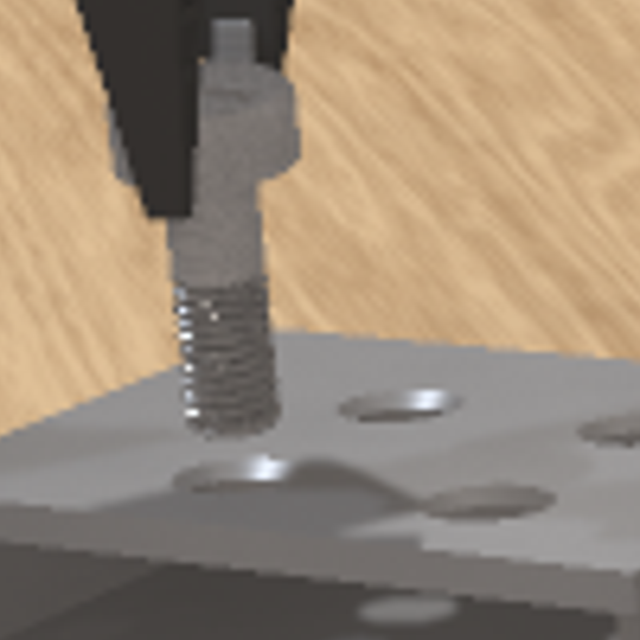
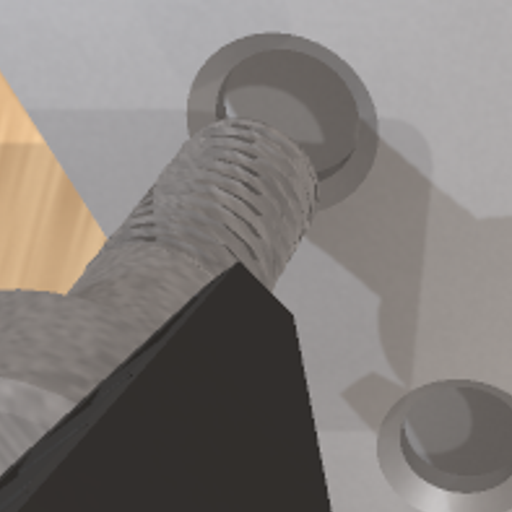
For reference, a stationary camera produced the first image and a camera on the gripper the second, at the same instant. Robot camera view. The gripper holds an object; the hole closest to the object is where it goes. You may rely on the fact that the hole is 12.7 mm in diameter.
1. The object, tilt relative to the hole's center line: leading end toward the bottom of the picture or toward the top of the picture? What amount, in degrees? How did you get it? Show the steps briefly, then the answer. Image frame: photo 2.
Leading end at [252, 179]
20 mm back along its center line: [160, 315]
If it were straight, that would be at [183, 286]
The difference has a component of 31.4 px toward the bottom of the picture
At about 13.03 px/mm, that's 31.4 / 13.03 = 2.4 mm
Its rear end leans asin(2.4 / 20) = 7° that way, so its leading end points toward the top of the picture
Final answer: 7 degrees up

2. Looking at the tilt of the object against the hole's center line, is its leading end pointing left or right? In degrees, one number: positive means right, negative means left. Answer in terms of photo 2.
+6

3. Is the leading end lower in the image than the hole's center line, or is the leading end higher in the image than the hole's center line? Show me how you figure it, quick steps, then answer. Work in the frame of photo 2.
Leading end at [252, 179], hole at [283, 126]
Gap along the axis ≈ 7.6 mm
Pushed straight in, it lands at [272, 147]
Its miss has a component of 20.8 px toward the bottom of the picture
Scale that way ≈ 10.94 px/mm
Offset = 20.8 / 10.94 = 1.9 mm
Final answer: lower
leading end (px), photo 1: [234, 420]
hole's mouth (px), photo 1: [238, 476]
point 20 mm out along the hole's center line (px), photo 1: [225, 318]
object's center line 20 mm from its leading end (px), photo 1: [218, 269]
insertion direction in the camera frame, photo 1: [0.06, 0.95, 0.29]
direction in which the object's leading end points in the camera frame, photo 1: [0.08, 0.89, 0.44]
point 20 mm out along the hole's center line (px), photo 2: [224, 217]
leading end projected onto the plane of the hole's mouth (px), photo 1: [238, 480]
